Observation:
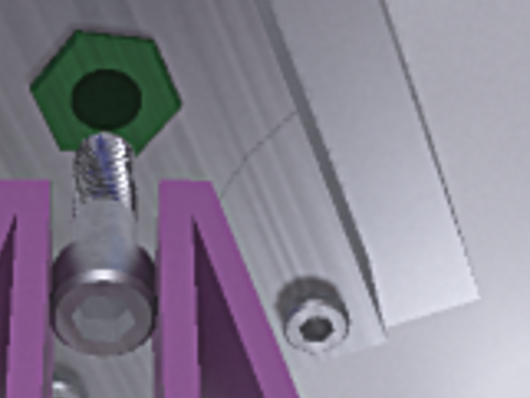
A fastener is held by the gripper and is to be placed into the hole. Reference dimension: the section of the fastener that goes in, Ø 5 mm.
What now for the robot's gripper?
It's lined up and straight, so push it straight in.
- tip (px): x=104, y=158
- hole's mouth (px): x=106, y=100
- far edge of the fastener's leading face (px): x=104, y=183
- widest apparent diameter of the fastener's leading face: 60 px
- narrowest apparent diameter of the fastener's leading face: 51 px
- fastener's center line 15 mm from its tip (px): x=103, y=267
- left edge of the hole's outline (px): x=70, y=100
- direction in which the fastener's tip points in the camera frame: [0.03, -0.61, 0.80]
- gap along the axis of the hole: 9.4 mm
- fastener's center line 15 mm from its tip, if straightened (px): x=103, y=267
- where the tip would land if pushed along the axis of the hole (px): x=105, y=100
